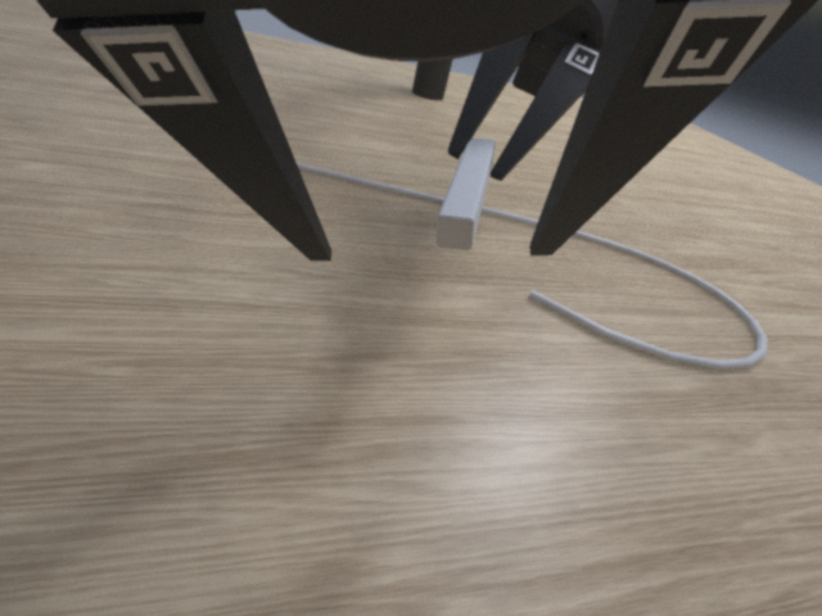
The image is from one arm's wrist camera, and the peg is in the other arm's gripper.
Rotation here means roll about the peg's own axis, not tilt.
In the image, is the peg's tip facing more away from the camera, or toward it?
toward

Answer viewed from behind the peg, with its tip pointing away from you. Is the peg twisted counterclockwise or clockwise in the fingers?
clockwise
